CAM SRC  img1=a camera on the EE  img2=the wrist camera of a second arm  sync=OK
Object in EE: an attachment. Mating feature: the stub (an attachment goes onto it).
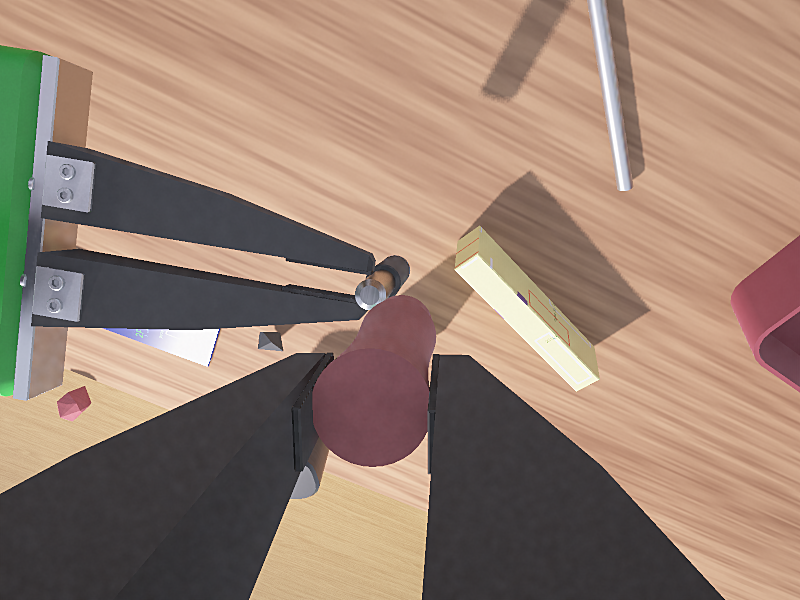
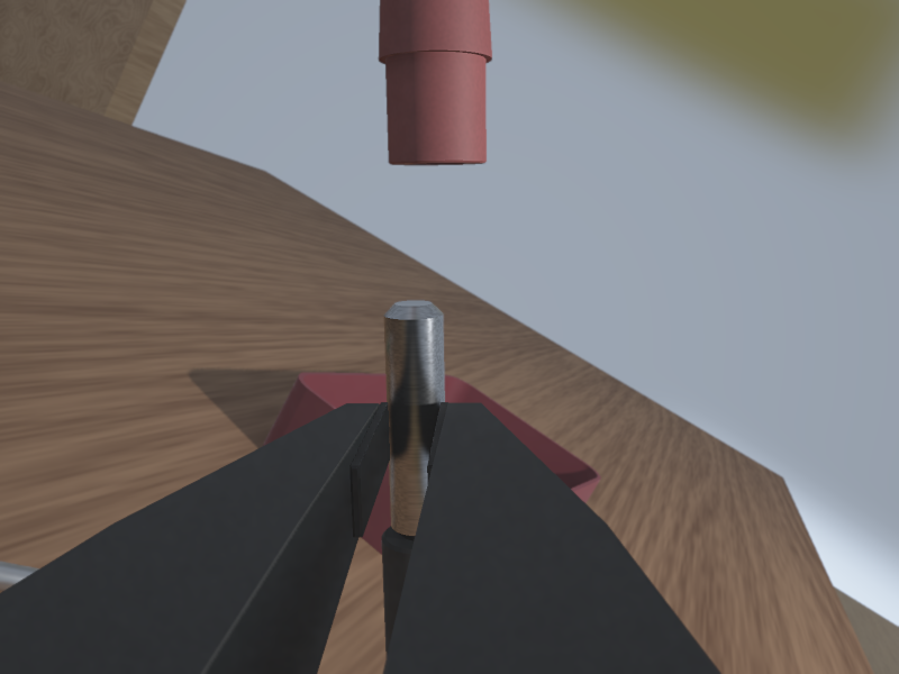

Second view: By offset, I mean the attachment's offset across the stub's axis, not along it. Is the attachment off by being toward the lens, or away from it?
Away from the lens, 12.6 mm.
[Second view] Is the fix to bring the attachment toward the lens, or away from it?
Toward the lens, 12.6 mm.
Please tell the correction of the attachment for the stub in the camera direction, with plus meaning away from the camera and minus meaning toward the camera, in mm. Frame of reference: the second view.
-12.6 mm
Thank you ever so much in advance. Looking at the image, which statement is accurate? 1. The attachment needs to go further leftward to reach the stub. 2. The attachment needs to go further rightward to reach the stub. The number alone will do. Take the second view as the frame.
1
